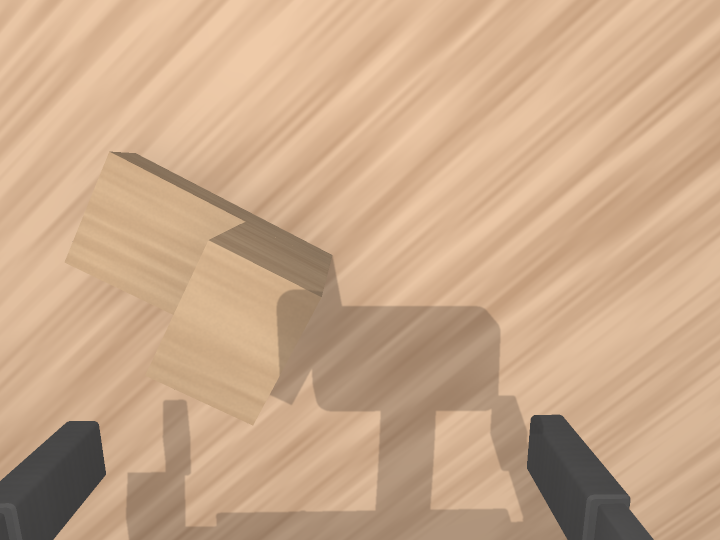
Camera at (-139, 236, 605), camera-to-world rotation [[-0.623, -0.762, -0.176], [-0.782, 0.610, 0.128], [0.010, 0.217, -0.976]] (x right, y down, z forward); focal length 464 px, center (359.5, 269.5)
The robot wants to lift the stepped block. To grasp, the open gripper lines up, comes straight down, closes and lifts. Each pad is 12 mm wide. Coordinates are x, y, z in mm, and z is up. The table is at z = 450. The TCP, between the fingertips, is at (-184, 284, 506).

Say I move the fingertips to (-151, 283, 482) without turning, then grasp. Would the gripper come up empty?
No

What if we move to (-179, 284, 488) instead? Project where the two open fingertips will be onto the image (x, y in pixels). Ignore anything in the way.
(125, 394) and (492, 389)
